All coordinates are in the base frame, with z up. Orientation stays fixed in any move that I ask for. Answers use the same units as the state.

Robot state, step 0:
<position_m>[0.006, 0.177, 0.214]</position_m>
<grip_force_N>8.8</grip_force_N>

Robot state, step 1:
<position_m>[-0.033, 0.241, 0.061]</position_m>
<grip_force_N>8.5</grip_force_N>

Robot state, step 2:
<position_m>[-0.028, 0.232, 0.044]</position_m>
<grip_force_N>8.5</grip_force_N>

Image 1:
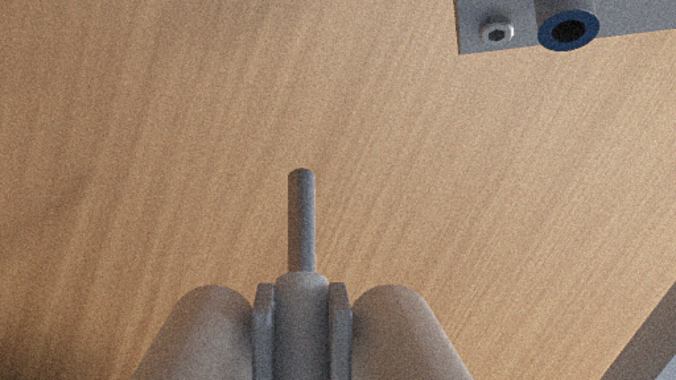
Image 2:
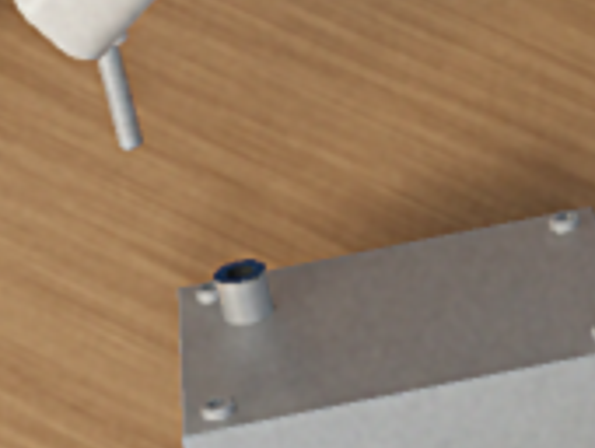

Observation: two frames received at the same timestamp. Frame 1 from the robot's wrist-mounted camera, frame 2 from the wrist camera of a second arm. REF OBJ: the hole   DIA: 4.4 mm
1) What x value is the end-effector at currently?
-0.028
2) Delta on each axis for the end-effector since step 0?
[-0.034, 0.055, -0.170]
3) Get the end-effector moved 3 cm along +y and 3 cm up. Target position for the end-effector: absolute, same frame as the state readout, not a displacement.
[-0.028, 0.262, 0.074]
